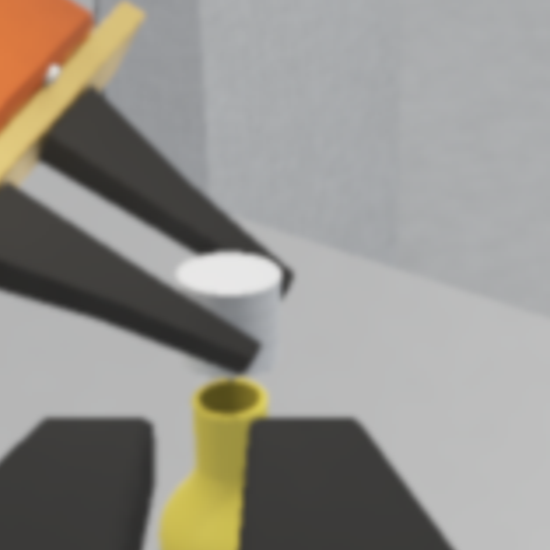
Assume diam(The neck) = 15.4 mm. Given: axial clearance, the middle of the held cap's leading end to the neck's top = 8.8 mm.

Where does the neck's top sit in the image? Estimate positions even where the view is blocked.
[229, 397]

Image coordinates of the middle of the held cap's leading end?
[229, 357]

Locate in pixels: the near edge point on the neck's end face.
[230, 418]

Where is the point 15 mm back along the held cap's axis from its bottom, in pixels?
[229, 287]

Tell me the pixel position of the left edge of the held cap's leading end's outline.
[178, 358]

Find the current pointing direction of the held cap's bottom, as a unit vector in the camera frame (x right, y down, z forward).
[-0.02, 0.90, 0.43]

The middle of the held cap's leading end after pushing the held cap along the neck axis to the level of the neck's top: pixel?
[231, 395]

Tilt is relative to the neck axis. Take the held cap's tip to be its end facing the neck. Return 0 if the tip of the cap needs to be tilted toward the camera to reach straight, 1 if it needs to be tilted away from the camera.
1

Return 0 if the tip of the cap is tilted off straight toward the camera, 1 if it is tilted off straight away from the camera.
0
